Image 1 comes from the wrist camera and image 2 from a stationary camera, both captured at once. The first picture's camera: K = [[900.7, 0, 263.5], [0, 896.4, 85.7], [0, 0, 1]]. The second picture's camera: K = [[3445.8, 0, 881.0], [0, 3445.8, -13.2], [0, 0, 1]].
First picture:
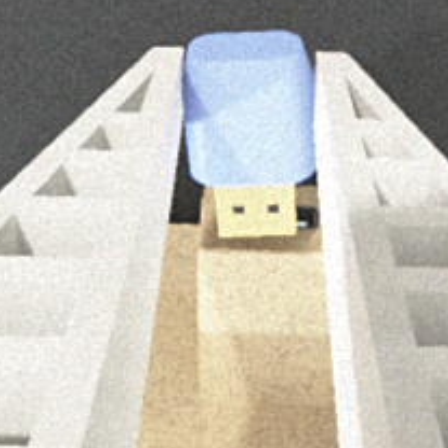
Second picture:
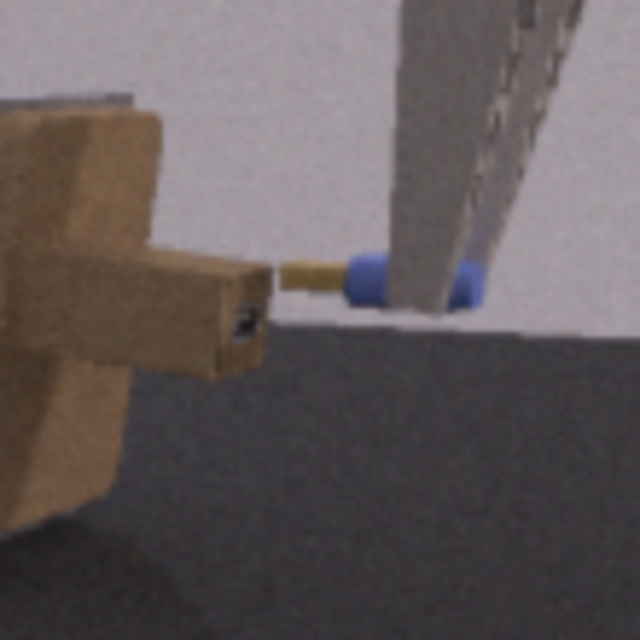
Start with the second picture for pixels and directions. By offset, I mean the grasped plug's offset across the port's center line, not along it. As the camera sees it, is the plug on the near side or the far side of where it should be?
the far side
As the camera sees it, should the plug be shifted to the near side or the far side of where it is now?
the near side
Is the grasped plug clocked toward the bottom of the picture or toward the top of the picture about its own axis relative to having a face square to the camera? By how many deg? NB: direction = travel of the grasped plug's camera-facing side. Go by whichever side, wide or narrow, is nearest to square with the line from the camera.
Unclear from this view: probably between 9° up and 30° down. I'd look again from closer, or from another side.
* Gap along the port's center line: 4.8 mm
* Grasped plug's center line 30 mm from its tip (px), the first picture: [246, 67]
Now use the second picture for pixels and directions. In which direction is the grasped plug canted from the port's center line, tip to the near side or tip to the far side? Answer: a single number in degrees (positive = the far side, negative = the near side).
-4
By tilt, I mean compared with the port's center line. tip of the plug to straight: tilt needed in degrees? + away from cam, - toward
+4°
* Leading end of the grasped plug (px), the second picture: [286, 274]
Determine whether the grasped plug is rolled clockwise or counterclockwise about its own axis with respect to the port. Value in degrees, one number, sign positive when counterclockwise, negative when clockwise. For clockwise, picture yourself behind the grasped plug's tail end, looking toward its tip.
0
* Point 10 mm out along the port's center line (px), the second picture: [302, 331]
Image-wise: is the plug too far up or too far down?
Too far up
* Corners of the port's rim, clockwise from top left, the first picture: [241, 206], [313, 208], [315, 226], [240, 224]
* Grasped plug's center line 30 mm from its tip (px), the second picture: [458, 286]
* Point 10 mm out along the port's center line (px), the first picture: [280, 168]
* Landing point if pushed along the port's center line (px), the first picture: [257, 250]
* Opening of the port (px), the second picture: [246, 322]
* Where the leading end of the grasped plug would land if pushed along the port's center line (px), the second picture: [259, 270]
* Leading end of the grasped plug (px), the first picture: [257, 226]
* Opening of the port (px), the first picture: [277, 216]
